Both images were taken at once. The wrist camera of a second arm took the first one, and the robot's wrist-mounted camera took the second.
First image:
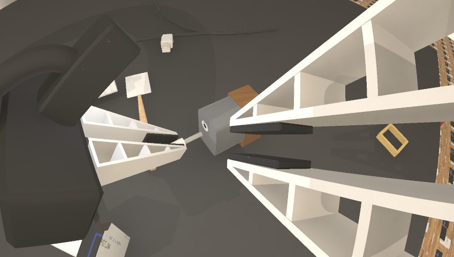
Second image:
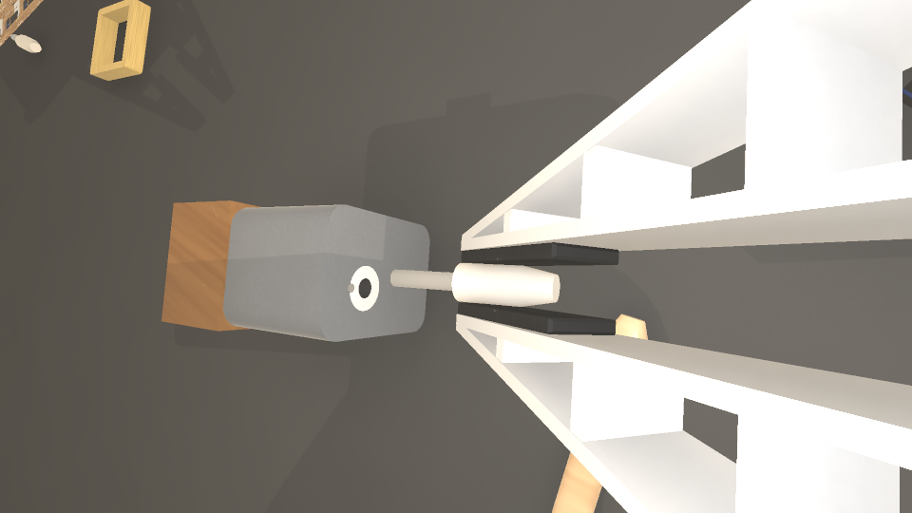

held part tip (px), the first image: (202, 133)
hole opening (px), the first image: (204, 125)
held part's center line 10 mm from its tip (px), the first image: (192, 138)
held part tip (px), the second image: (393, 277)
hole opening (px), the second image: (364, 288)
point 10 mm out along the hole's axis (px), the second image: (400, 291)
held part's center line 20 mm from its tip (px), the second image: (469, 282)
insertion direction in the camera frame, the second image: [-0.88, -0.03, 0.47]
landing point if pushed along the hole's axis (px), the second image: (377, 276)
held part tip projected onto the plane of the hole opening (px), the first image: (206, 131)
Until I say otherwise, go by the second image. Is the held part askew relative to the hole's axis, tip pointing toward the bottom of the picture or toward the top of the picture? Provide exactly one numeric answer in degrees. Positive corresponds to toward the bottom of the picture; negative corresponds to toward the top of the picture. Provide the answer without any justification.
0.0
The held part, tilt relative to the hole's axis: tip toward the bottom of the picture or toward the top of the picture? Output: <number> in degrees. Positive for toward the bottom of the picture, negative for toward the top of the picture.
0.0
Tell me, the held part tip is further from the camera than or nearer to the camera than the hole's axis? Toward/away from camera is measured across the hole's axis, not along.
further
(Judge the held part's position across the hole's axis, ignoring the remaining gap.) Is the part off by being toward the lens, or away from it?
Away from the lens, 4.2 mm.
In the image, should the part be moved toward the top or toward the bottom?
Bottom
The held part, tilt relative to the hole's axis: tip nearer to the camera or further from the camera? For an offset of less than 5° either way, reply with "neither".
neither
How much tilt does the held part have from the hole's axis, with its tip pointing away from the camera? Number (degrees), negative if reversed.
-0.2
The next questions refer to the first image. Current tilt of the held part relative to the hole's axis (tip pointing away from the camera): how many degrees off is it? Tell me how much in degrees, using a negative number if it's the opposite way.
-0.2
